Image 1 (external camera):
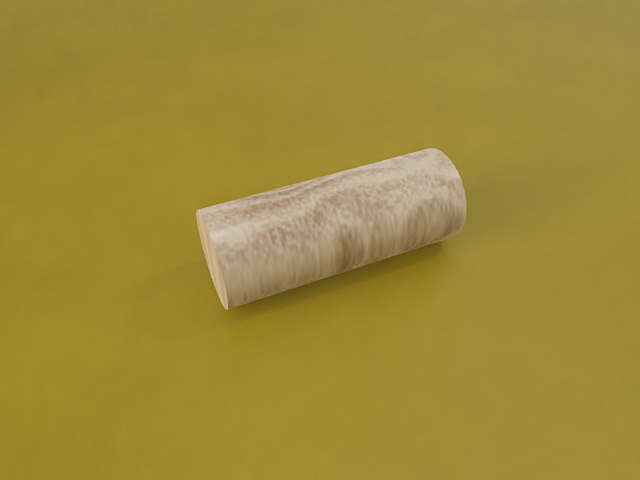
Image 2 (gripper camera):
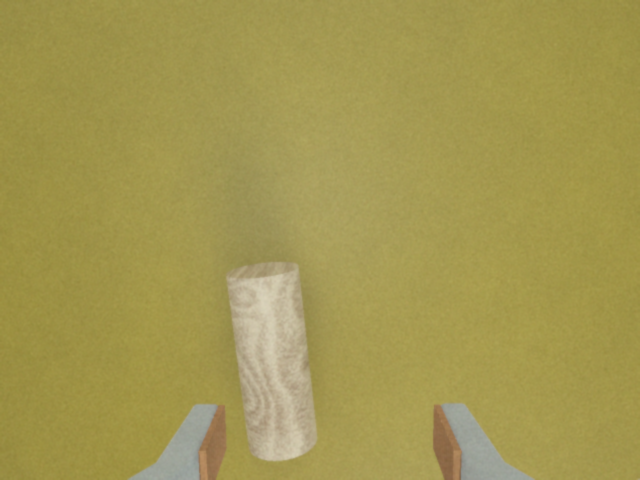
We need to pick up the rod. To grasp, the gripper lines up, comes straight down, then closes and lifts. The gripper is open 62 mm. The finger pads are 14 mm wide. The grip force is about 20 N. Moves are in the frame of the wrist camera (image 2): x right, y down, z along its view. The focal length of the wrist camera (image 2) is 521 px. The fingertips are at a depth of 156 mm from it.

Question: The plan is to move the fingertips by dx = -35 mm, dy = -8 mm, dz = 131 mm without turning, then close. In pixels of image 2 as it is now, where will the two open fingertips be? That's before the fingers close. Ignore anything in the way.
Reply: (205, 327) and (317, 326)

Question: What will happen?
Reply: It's held firmly, and lifts cleanly.

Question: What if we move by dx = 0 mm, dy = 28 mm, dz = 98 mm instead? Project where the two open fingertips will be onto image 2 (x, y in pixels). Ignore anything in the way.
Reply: (262, 412) and (389, 411)

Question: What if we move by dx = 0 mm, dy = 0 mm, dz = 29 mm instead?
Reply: (240, 397) and (415, 397)

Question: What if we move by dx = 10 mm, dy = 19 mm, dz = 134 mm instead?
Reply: (287, 374) and (398, 374)

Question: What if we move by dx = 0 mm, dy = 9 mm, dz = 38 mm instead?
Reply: (244, 413) and (410, 413)

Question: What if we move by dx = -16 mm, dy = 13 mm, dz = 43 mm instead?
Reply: (205, 419) and (367, 419)

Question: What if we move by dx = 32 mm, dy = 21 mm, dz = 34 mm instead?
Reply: (329, 449) and (499, 449)

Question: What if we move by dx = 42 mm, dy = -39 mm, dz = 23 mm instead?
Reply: (361, 289) and (542, 288)

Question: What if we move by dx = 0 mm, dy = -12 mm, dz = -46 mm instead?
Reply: (187, 445) and (479, 445)
